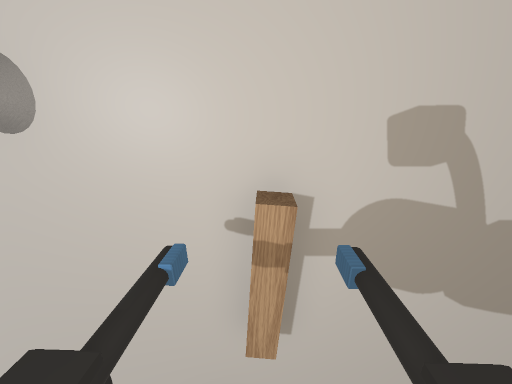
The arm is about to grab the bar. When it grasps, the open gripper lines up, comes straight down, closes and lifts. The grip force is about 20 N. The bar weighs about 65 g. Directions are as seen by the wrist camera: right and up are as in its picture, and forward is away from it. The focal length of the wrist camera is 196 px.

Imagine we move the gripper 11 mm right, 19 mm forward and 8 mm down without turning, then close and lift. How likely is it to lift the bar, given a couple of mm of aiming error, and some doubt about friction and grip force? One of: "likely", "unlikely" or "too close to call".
unlikely

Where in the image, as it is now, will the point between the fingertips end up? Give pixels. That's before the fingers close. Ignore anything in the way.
(275, 256)

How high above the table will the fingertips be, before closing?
31 mm
